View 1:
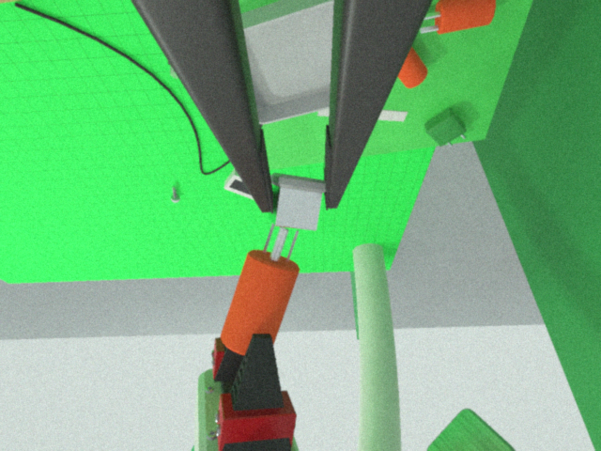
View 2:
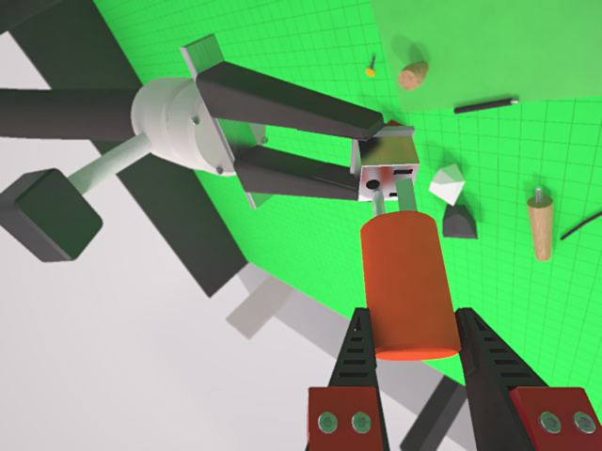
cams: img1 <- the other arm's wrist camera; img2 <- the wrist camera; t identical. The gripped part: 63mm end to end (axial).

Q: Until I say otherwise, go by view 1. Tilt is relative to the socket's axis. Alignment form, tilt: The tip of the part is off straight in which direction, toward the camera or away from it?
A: The tip is off straight by 3° away from the camera.
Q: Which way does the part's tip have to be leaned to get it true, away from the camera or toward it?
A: Toward
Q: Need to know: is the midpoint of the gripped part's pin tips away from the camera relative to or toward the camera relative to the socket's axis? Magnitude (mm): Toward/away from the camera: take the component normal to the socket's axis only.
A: away, 1.2 mm
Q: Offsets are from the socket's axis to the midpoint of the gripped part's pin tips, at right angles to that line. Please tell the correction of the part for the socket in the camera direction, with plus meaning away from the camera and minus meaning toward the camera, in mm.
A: -1.2 mm
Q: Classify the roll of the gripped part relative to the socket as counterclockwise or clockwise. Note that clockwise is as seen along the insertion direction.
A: counterclockwise
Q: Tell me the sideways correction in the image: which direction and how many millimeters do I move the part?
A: Right, 2.5 mm
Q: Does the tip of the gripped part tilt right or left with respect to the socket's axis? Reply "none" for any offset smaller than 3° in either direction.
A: right
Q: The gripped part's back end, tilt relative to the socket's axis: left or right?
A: left
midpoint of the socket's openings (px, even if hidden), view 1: (290, 224)
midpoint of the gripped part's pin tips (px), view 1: (285, 226)
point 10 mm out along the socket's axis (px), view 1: (288, 244)
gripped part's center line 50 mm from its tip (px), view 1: (254, 319)
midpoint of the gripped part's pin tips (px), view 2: (391, 190)
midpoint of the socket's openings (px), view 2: (387, 184)
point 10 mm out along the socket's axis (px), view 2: (391, 202)
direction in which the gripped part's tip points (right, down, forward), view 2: [0.00, -0.88, 0.48]
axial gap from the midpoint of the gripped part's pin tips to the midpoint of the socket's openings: 1.8 mm
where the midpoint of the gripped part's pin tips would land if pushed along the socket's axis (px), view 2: (391, 187)
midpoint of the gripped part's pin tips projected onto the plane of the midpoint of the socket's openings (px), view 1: (286, 223)
